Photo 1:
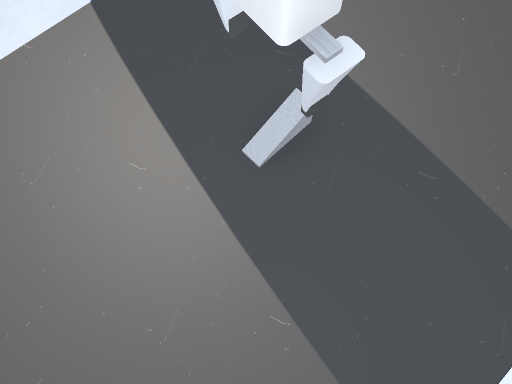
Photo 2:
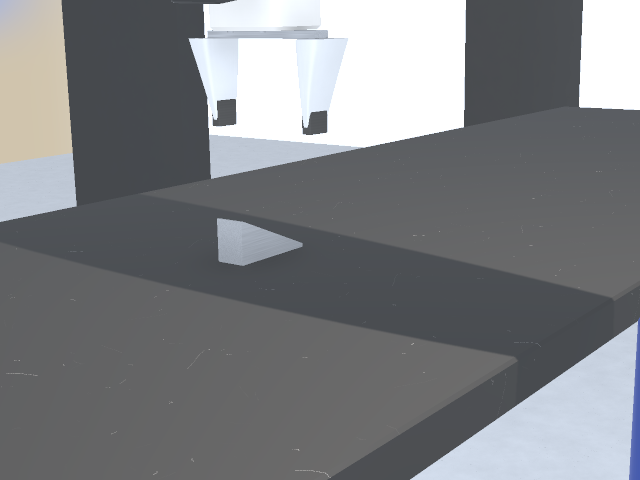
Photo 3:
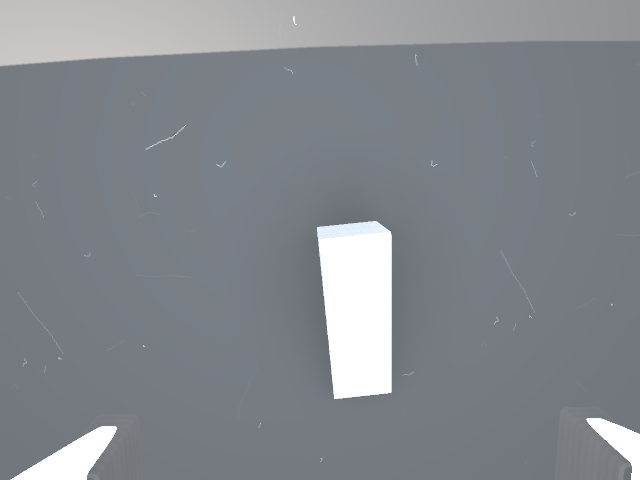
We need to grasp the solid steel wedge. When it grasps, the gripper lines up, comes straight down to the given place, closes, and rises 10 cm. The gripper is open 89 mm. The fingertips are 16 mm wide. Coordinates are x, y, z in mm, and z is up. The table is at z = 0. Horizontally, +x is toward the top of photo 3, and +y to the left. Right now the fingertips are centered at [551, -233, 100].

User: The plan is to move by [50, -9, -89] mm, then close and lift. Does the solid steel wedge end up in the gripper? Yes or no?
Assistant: No
